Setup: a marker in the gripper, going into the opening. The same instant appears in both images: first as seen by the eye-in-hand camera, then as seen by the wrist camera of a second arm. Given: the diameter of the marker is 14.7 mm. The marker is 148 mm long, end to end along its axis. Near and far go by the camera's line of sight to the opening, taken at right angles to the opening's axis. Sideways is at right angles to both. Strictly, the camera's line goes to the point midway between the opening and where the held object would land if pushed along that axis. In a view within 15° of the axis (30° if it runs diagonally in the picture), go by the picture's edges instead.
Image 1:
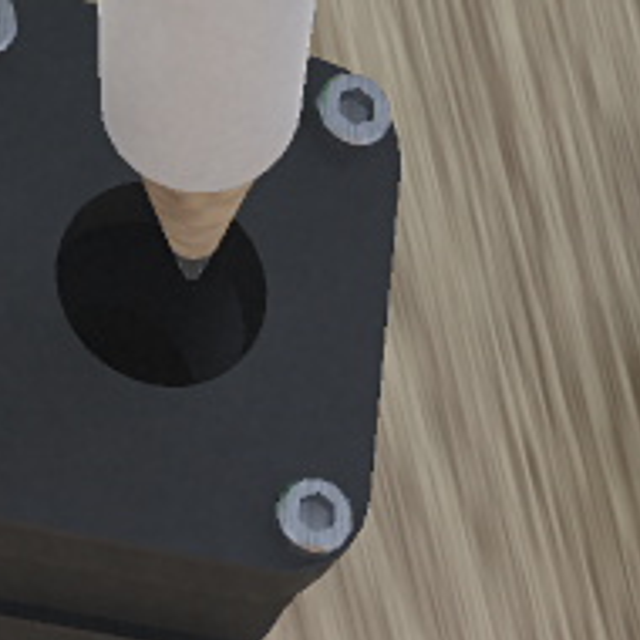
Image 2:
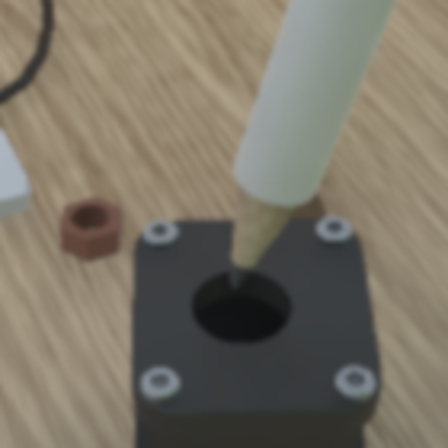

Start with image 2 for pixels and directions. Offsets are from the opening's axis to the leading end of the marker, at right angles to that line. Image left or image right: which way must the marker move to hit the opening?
Image right

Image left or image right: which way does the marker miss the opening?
Image left

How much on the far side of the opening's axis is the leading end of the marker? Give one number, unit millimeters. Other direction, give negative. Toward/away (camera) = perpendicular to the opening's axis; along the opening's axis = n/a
1

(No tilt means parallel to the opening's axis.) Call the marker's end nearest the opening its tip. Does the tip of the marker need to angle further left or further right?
Further right

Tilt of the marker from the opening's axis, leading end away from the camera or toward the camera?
toward

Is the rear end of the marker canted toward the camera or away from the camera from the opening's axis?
away
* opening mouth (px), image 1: [162, 283]
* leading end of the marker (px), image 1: [191, 272]
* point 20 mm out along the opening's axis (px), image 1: [224, 167]
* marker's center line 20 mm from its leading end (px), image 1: [198, 147]
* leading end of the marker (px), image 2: [234, 284]
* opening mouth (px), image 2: [241, 306]
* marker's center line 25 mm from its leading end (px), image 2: [272, 184]
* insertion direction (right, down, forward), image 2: [0.08, 0.64, 0.76]
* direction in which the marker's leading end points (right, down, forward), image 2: [-0.15, 0.65, 0.75]
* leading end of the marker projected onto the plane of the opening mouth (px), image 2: [233, 302]
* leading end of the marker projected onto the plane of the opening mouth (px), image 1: [177, 298]

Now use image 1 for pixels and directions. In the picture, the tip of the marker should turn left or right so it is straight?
left

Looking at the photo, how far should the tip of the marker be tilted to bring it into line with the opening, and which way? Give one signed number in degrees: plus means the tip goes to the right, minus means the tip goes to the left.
-12°
